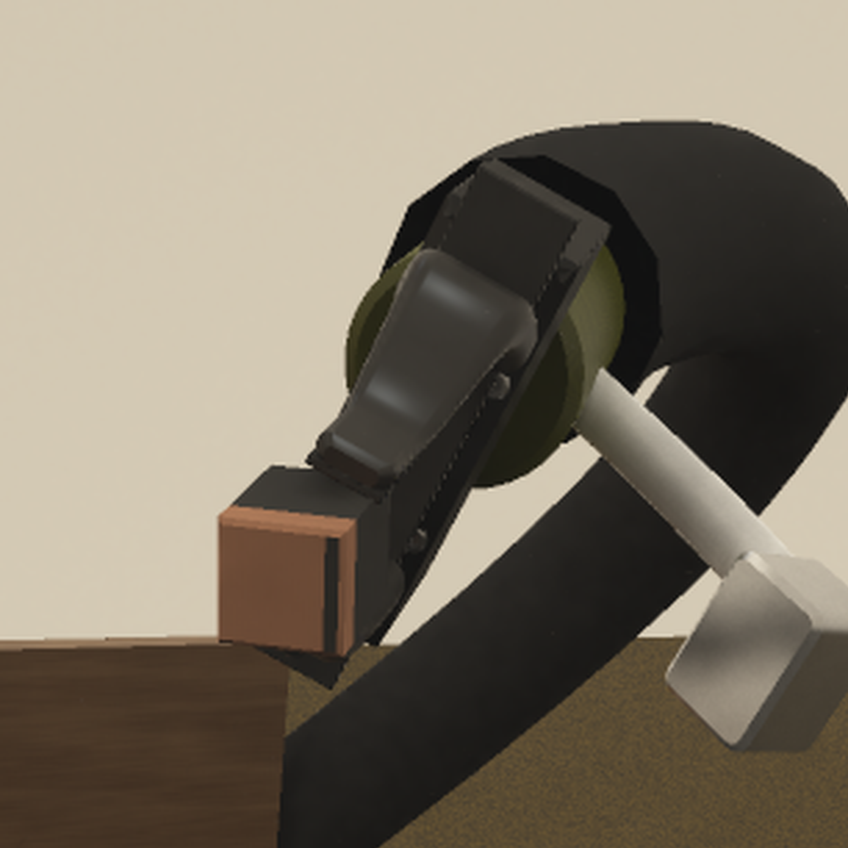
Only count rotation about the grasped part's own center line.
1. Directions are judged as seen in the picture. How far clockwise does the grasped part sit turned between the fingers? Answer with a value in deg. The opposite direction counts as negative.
-24

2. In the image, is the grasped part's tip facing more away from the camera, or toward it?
toward

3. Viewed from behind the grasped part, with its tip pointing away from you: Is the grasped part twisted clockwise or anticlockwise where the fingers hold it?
clockwise

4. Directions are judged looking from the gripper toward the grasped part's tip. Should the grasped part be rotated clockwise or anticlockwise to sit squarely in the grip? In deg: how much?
anticlockwise, 24°
